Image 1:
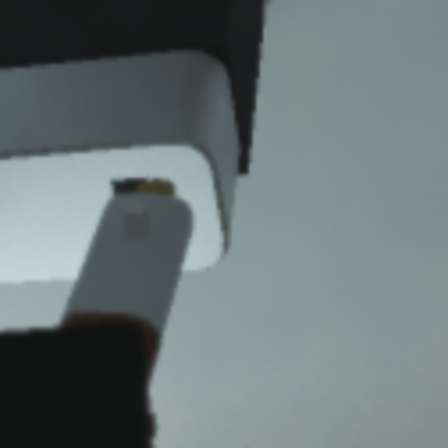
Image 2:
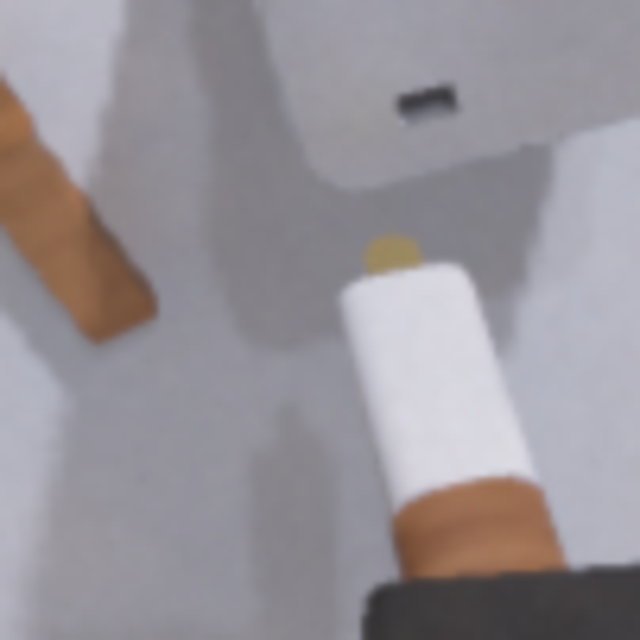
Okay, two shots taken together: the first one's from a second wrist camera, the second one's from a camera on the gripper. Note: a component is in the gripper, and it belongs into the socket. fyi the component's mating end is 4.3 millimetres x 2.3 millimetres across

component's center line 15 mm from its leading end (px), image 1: (138, 248)
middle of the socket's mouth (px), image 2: (427, 105)
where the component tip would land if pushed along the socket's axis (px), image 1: (168, 143)
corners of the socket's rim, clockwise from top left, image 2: (393, 97), (452, 82), (460, 113), (402, 128)
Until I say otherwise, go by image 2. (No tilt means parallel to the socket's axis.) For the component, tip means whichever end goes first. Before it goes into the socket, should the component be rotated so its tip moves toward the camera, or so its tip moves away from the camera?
It should be rotated so its tip moves away from the camera.
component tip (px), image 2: (386, 240)
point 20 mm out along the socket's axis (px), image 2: (458, 235)
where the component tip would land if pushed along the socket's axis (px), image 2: (376, 186)
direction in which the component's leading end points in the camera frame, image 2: [-0.22, -0.65, 0.72]
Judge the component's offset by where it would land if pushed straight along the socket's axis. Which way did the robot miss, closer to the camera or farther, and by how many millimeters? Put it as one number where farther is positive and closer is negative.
+6.5 mm
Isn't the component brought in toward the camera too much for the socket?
No
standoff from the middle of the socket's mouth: 8.5 mm
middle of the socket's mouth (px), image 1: (130, 187)
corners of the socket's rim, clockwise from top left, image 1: (109, 179), (147, 176), (151, 195), (114, 198)
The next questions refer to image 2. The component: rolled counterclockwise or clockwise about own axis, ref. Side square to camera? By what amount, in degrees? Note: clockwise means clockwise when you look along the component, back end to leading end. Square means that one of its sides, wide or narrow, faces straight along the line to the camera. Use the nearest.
Can't tell exactly from this view: somewhere between 22° clockwise and 10° counterclockwise. A closer look or another angle would help.
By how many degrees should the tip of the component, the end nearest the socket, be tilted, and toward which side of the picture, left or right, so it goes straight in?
3° to the right
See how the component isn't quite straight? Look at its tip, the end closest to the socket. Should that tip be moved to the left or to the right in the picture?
Right
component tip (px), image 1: (161, 182)
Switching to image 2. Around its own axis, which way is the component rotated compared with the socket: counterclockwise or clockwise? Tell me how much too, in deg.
Hard to tell from this view: probably between 26° clockwise and 4° counterclockwise. I'd look again from closer, or from another side.
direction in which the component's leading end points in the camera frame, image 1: [0.22, -0.53, 0.82]
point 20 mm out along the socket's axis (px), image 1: (110, 284)
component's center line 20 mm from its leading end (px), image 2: (433, 399)
